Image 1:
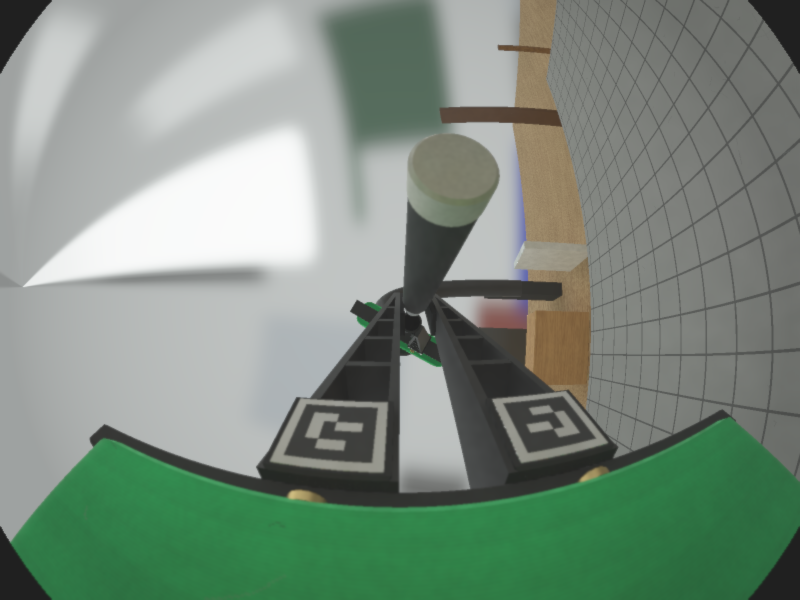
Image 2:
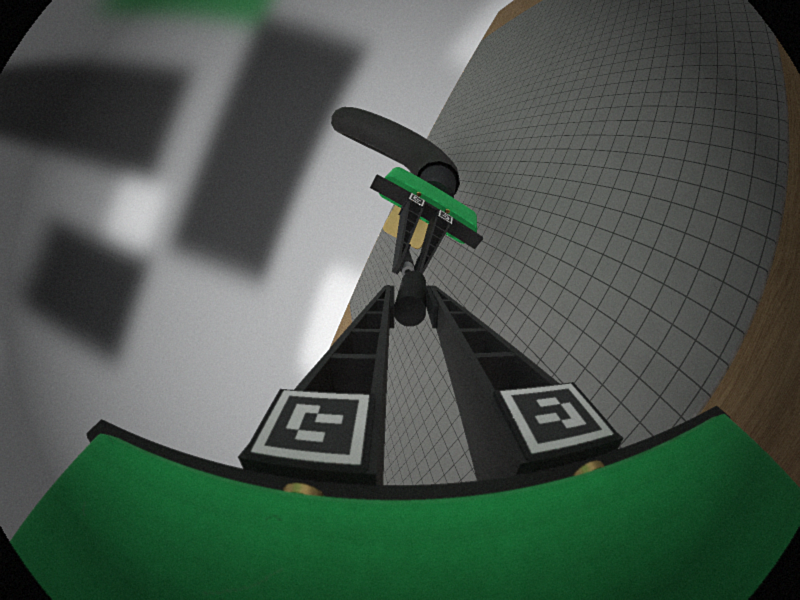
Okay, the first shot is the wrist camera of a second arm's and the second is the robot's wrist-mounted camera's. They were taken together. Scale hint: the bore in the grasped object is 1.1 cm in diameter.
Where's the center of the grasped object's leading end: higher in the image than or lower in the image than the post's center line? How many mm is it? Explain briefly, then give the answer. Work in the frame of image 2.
Leading end at (413, 282), post at (408, 276)
Gap along the axis ≈ 27.7 mm
Pushed straight on, it lands at (411, 272)
Its miss has a component of 4.0 px toward the top of the picture
Scale that way ≈ 1.49 px/mm
Offset = 4.0 / 1.49 = 2.7 mm
Answer: Higher, 2.7 mm
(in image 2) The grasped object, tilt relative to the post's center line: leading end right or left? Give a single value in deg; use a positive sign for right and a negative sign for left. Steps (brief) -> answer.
Leading end at (413, 282)
30 mm back along its center line: (411, 300)
If it were straight, that would be at (417, 298)
The difference has a component of 6.4 px left
At about 2.17 px/mm, that's 6.4 / 2.17 = 2.9 mm
Its back end leans asin(2.9 / 30) = 6° that way, so its leading end points right
Answer: 6
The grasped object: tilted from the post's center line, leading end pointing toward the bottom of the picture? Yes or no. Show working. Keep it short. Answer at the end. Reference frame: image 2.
Leading end at (413, 282)
30 mm back along its center line: (411, 300)
If it were straight, that would be at (417, 298)
The difference has a component of 2.3 px toward the bottom of the picture
At about 2.07 px/mm, that's 2.3 / 2.07 = 1.1 mm
Its back end leans asin(1.1 / 30) = 2° that way, so its leading end points toward the top of the picture
Answer: No
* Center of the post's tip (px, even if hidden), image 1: (413, 310)
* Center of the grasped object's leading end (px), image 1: (411, 322)
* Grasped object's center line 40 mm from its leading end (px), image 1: (405, 323)
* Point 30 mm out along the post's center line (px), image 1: (410, 317)
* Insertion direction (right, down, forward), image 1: [0.00, -0.19, -0.98]
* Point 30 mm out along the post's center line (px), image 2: (411, 288)
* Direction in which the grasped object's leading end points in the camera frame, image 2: [0.09, -0.34, 0.94]
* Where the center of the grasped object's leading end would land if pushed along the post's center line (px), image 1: (413, 316)
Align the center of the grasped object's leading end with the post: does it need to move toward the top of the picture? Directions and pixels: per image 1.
Yes
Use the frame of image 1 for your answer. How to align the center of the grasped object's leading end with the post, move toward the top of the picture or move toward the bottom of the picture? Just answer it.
Up
